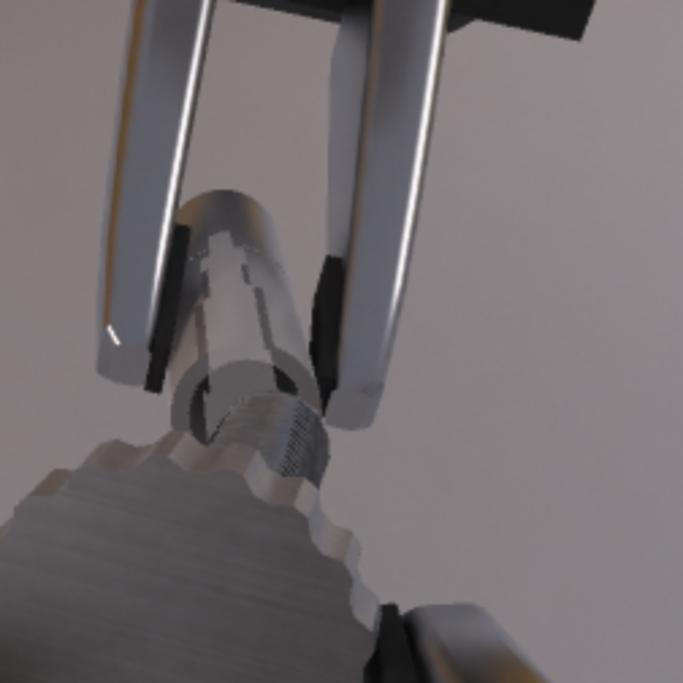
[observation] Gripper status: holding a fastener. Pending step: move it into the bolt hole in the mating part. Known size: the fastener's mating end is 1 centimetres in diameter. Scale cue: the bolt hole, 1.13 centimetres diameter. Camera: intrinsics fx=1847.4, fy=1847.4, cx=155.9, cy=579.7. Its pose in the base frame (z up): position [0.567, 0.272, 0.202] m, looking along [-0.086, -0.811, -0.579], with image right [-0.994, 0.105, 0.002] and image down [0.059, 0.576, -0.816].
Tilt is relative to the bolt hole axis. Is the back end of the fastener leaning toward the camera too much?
Yes

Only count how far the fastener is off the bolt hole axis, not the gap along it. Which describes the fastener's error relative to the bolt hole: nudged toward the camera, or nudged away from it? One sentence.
It's nudged toward the camera.

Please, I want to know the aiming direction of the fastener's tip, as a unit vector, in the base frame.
[-0.27, -0.91, -0.31]

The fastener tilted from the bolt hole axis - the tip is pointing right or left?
Right

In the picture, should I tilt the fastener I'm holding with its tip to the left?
Yes

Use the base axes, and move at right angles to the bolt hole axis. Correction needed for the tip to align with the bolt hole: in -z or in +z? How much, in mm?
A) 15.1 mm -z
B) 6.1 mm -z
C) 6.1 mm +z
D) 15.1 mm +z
B

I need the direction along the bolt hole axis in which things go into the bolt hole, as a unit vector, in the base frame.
[-0.10, -0.98, -0.18]

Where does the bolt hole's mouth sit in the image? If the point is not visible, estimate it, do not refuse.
[246, 414]

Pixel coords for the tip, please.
[273, 446]

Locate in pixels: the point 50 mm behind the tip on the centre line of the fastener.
[179, 628]

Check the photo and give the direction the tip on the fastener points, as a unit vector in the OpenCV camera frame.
[0.17, -0.28, 0.94]

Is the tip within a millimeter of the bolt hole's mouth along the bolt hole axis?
No

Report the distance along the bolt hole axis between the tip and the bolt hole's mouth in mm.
25.3 mm

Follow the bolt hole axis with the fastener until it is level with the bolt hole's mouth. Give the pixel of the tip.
[256, 353]

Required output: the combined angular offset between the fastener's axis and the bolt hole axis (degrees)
13°

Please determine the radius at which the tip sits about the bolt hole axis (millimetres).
6.3 mm
